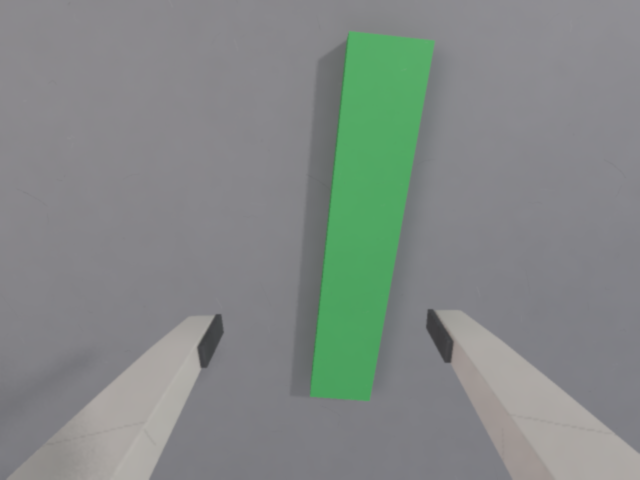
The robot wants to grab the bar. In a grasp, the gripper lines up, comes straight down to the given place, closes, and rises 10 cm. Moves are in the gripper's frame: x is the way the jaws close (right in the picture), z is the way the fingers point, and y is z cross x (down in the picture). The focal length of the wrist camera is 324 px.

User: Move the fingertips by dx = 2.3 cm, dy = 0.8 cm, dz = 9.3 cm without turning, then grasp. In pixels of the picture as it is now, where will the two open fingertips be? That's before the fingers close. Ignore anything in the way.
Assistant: (310, 244) and (415, 242)

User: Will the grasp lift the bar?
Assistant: Yes.
